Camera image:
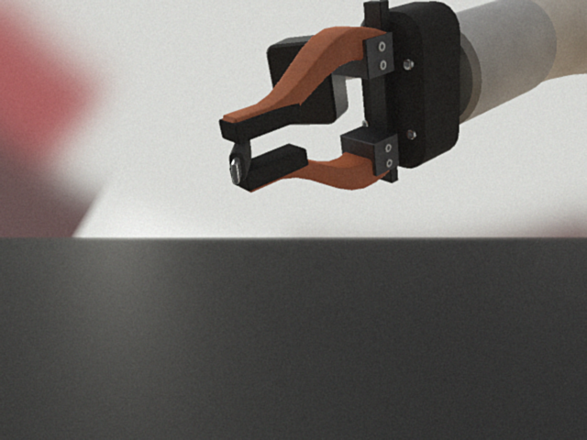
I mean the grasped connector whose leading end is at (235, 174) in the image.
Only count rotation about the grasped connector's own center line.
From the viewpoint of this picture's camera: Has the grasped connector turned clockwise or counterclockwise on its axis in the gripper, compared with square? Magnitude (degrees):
Clockwise, 5 degrees
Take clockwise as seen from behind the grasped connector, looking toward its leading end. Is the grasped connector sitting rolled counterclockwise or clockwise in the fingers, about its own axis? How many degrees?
Counterclockwise, 5 degrees
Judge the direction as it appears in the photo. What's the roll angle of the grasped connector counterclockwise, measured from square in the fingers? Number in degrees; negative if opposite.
-5
